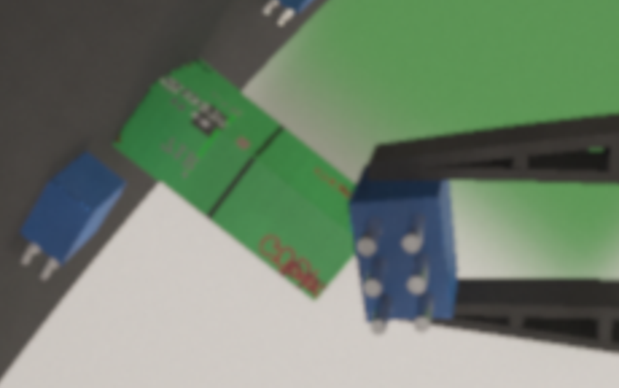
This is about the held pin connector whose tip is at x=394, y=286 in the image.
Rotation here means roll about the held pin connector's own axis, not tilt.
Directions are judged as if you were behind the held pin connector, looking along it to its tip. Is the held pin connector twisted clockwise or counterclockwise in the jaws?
clockwise
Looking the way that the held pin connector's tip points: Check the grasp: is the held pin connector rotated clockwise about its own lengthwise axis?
yes
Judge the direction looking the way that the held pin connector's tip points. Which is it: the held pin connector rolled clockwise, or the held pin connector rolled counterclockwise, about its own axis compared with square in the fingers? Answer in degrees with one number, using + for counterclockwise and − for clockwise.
-5
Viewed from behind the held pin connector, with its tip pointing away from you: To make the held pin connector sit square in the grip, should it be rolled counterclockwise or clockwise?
counterclockwise
